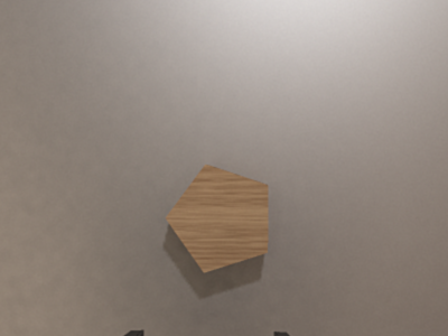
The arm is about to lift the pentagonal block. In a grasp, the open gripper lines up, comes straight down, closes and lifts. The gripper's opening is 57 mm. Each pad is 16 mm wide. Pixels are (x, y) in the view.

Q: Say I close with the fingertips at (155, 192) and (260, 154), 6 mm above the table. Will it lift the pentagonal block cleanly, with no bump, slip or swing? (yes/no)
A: no
